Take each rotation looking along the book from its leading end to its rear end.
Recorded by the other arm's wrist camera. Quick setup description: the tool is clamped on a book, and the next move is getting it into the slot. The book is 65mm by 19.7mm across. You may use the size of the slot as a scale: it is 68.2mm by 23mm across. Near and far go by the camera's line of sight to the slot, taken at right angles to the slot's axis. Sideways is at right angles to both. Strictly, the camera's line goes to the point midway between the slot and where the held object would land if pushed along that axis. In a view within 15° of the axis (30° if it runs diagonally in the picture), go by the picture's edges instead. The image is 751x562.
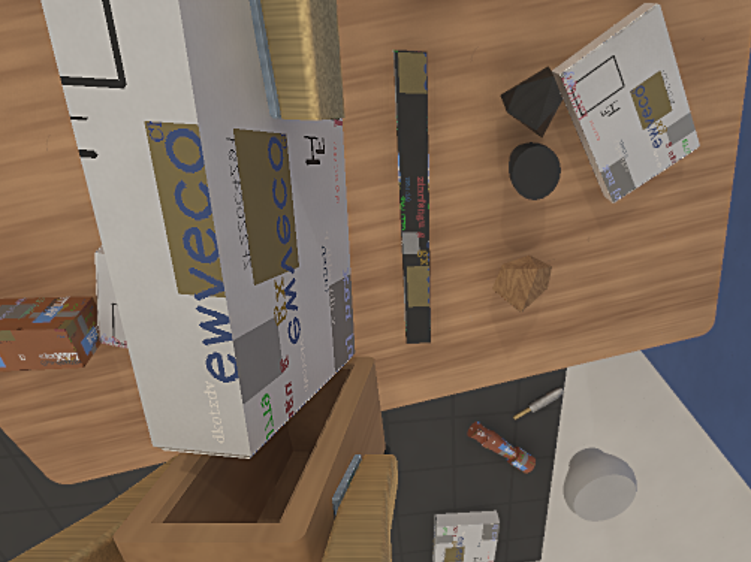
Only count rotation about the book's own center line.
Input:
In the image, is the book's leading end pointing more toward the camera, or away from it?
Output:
away

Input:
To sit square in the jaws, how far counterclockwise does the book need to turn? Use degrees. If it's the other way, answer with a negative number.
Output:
22
